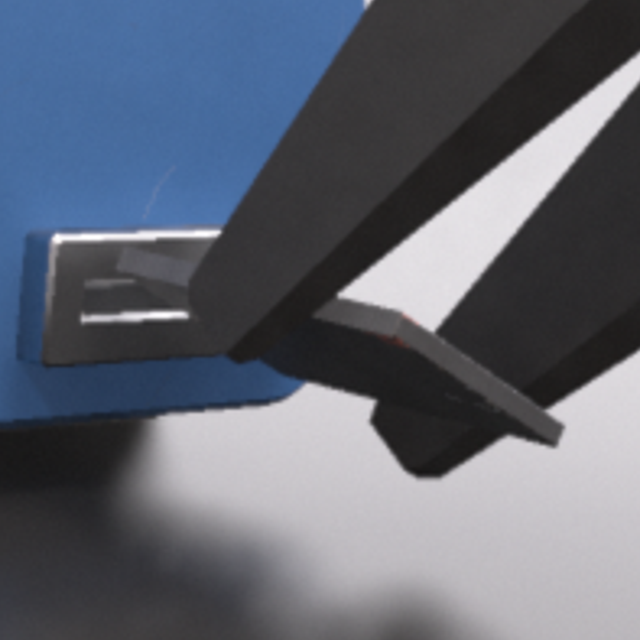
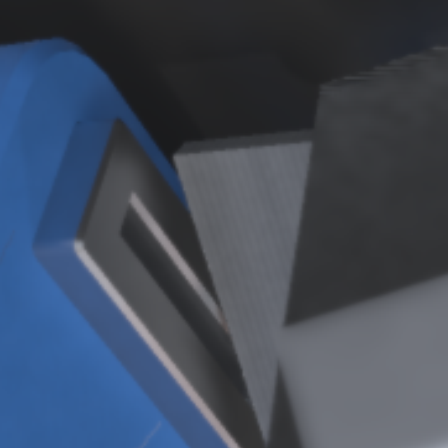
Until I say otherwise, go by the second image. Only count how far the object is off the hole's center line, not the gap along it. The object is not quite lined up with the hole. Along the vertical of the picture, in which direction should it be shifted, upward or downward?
Downward
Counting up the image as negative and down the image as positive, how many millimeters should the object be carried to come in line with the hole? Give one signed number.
+1.3 mm
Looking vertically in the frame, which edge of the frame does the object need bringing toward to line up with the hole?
The bottom edge
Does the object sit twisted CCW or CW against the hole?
It sits twisted 25.7° CW.
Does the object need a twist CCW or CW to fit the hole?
It needs a 25.7° twist CCW.
